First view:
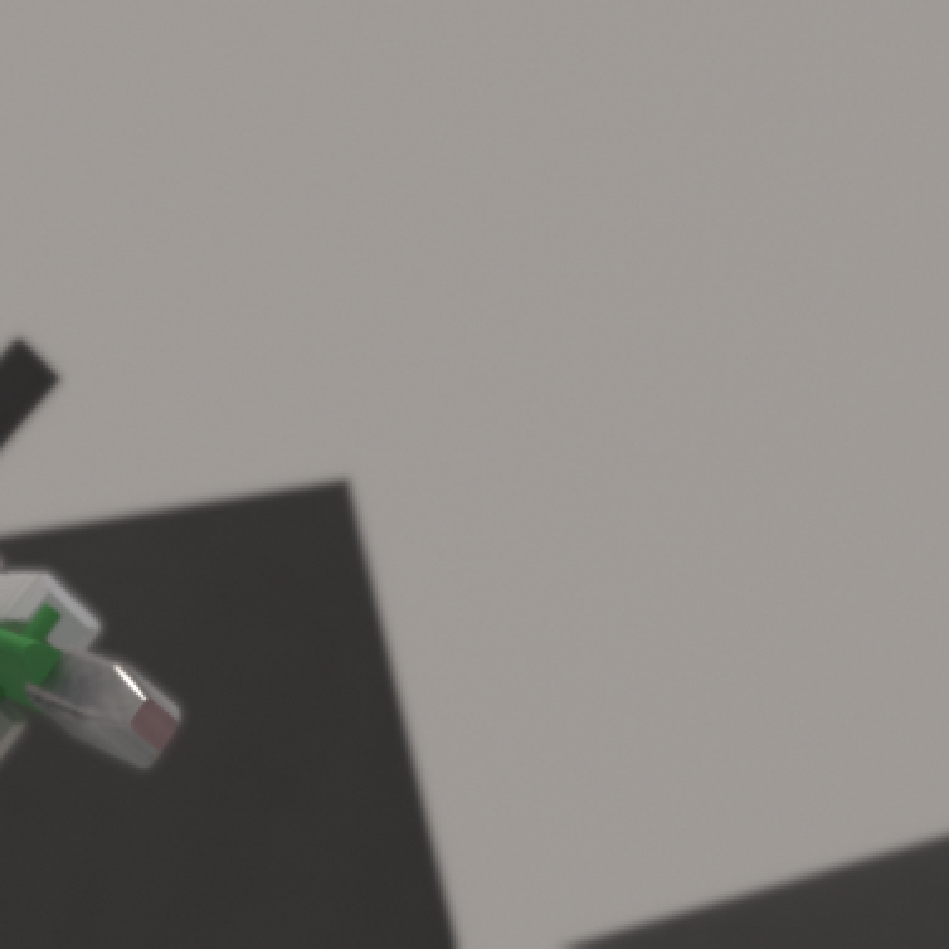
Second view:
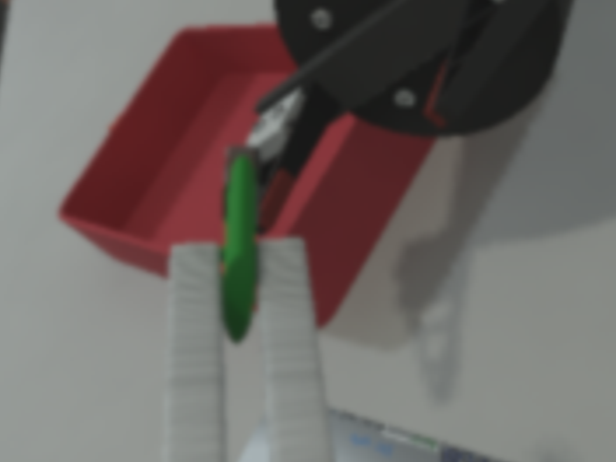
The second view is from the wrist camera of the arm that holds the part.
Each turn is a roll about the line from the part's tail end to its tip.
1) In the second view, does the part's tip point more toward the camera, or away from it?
away

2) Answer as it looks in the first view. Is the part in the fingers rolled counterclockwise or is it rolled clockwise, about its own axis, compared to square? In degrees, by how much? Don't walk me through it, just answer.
counterclockwise, 4°

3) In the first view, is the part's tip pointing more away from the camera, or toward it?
toward
